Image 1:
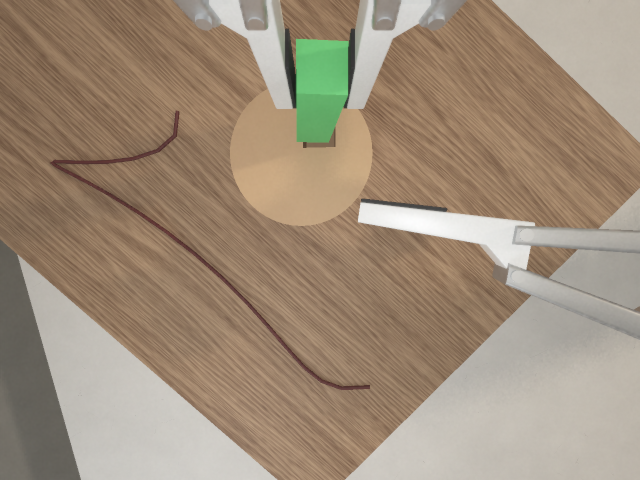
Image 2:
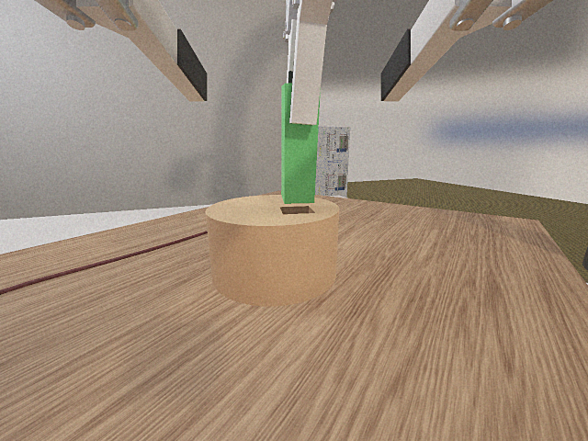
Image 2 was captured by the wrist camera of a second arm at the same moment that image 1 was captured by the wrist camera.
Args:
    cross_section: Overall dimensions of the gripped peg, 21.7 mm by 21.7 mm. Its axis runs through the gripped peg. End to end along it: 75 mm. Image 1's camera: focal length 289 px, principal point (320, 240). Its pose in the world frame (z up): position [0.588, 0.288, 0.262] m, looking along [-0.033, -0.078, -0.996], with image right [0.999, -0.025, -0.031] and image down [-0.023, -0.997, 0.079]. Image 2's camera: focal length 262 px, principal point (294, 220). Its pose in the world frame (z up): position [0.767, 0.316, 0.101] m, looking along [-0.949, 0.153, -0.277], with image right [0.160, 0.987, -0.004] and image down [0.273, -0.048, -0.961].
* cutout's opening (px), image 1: (319, 130)
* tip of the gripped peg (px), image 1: (312, 125)
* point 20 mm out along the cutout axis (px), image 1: (318, 121)
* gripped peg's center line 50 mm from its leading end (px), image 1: (318, 93)
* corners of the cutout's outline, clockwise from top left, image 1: (302, 114), (335, 113), (335, 146), (303, 147)
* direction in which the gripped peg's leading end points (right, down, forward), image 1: [-0.08, -0.07, 0.99]
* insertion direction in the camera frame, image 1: [0.03, -0.08, 1.00]
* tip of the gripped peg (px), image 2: (297, 198)
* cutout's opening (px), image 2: (296, 209)
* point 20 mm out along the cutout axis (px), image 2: (296, 182)
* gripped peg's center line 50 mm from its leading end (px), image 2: (299, 127)
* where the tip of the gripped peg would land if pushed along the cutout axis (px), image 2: (297, 208)
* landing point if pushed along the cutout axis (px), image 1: (313, 129)
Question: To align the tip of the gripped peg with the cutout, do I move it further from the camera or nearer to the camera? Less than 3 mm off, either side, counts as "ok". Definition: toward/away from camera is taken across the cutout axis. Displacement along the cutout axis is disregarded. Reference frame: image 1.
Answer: ok
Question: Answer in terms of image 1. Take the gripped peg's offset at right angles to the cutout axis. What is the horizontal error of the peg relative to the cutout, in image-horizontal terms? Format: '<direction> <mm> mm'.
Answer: left 3.9 mm
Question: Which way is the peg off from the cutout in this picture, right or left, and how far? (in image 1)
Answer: Left, 3.9 mm
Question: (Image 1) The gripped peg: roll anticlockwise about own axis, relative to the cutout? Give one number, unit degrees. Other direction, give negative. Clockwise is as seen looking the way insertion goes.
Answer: -1
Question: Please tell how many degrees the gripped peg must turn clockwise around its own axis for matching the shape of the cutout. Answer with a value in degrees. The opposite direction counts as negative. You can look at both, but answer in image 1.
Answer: -1
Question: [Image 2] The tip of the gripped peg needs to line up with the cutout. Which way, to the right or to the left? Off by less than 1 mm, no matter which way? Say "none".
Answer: none
